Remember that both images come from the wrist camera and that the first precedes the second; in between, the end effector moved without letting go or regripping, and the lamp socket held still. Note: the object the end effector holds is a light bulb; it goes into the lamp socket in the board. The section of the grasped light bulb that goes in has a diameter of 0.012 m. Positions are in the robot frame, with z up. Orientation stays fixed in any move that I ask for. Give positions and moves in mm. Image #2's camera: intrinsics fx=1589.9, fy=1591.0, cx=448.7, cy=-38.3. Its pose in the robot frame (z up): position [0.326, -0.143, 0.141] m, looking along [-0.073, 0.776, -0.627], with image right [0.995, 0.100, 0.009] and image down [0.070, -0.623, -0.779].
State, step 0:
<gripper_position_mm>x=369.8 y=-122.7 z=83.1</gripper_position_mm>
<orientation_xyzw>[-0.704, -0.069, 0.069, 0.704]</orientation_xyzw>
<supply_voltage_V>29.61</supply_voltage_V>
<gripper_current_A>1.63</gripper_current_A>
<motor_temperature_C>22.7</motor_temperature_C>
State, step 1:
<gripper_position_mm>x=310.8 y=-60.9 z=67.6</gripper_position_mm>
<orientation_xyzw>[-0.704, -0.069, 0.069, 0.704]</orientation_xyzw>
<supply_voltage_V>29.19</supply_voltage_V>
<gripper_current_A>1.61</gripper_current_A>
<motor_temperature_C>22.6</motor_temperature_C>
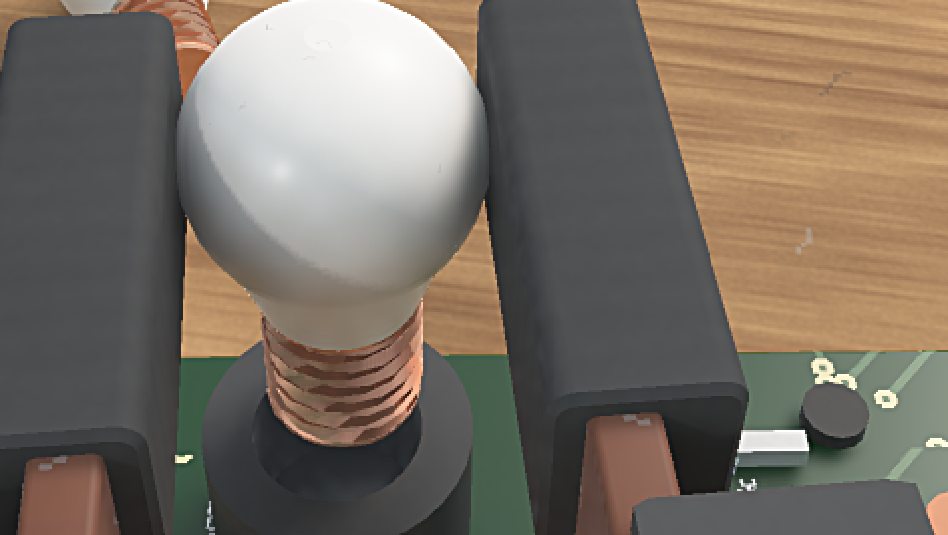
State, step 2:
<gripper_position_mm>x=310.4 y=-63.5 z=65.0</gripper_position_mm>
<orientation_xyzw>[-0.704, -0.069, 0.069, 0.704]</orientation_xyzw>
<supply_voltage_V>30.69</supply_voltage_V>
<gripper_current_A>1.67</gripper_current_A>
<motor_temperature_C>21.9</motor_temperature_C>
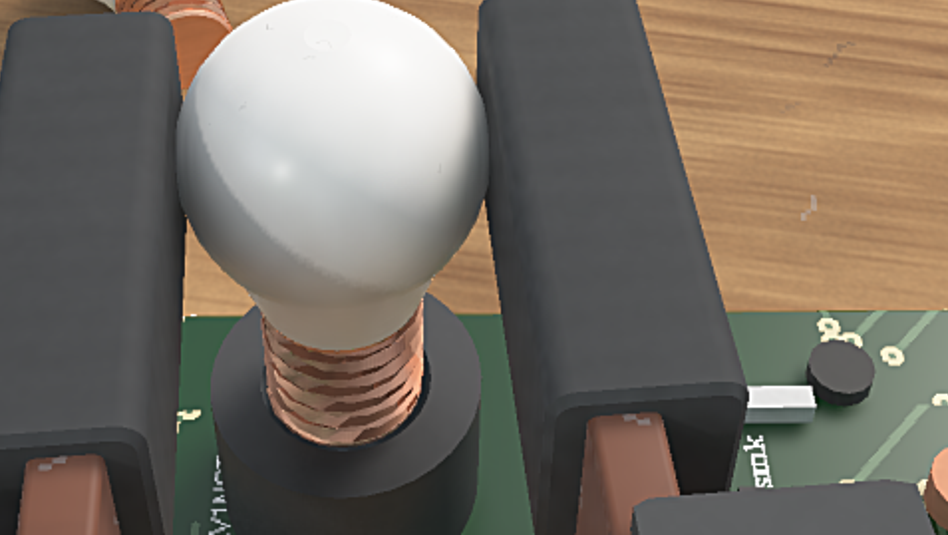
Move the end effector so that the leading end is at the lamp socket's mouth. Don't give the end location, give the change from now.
x=-0.1 y=0.8 z=-0.1
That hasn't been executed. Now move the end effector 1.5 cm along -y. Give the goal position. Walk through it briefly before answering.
Now at x=310.4 y=-63.5 z=65.0
Move by x=0.0 y=-15.0 z=0.0
x: 310.4 + 0.0 = 310.4
y: -63.5 - 15.0 = -78.5
z: 65.0 + 0.0 = 65.0
=> x=310.4 y=-78.5 z=65.0
